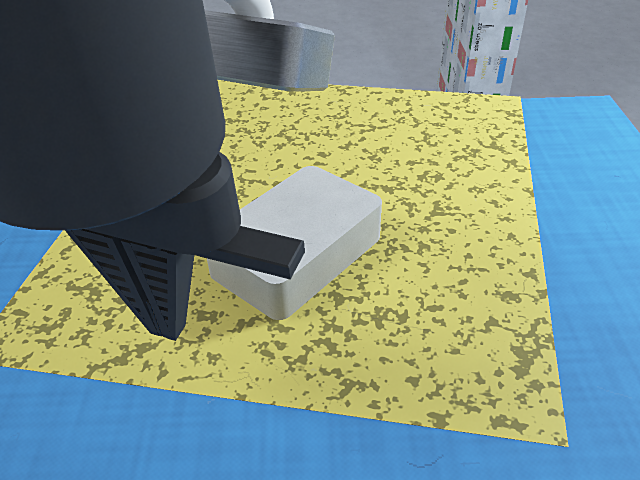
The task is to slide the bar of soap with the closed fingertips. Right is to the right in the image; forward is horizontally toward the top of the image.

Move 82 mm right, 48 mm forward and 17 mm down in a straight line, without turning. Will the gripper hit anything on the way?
No.
